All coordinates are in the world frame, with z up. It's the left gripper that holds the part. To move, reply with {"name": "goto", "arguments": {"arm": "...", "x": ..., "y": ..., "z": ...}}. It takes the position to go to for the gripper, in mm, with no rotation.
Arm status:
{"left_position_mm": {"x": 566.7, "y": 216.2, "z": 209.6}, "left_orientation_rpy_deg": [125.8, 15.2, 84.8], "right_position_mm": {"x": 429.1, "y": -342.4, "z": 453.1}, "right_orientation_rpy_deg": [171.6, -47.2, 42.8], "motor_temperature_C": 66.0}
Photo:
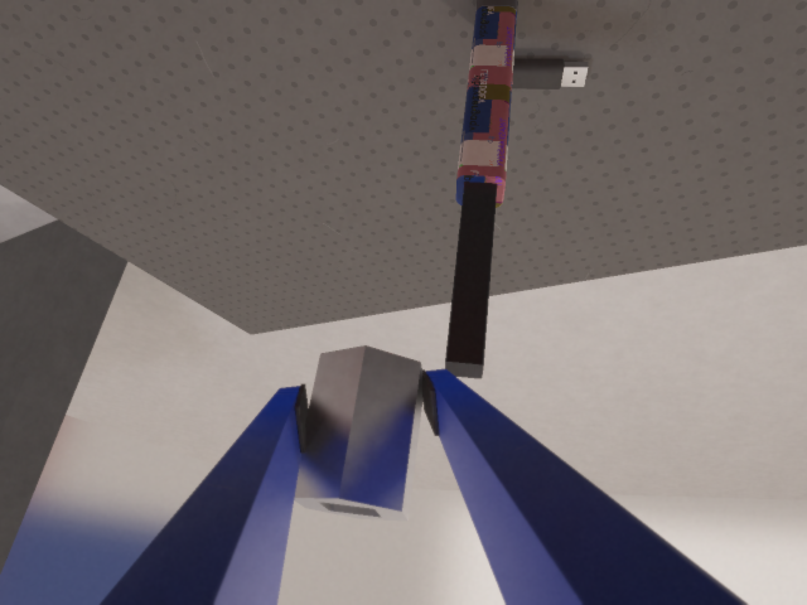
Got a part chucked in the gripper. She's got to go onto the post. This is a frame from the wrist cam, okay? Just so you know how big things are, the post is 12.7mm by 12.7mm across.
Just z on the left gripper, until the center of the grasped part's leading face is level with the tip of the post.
{"name": "goto", "arguments": {"arm": "left", "x": 566.7, "y": 216.2, "z": 191.0}}
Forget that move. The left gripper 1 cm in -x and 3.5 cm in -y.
{"name": "goto", "arguments": {"arm": "left", "x": 556.7, "y": 181.2, "z": 209.6}}
